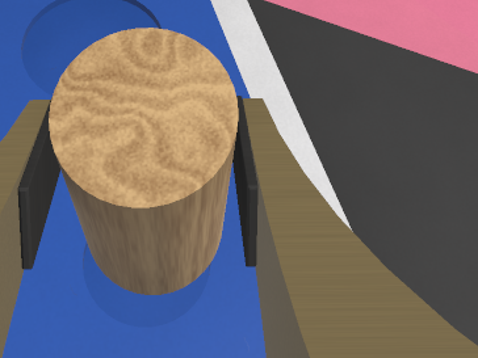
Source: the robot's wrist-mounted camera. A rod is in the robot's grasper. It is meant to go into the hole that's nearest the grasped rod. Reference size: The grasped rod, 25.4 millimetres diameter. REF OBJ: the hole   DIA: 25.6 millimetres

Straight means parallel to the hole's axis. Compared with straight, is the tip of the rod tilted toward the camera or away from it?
The tip is tilted 9.7° away from the camera.

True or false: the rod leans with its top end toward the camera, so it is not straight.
True

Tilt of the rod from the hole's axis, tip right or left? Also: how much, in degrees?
2.7 degrees right

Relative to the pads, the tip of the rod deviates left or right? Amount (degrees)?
0.0 degrees

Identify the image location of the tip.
[154, 220]

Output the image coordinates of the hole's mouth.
[147, 258]

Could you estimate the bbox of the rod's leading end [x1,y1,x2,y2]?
[86, 153, 222, 294]

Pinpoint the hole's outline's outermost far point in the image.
[150, 197]

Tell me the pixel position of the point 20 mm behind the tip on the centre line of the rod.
[151, 184]

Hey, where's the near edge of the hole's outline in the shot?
[143, 327]

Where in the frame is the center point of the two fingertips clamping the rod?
[147, 129]

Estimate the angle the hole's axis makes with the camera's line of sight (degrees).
23.1

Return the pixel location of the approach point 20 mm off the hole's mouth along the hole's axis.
[149, 211]

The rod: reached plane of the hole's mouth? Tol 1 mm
No

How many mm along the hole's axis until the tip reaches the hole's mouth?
17 mm

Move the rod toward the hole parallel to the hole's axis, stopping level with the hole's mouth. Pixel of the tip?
[152, 258]

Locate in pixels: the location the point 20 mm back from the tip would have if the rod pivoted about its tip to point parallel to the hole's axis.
[157, 164]

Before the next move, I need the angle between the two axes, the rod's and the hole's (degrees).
10.0
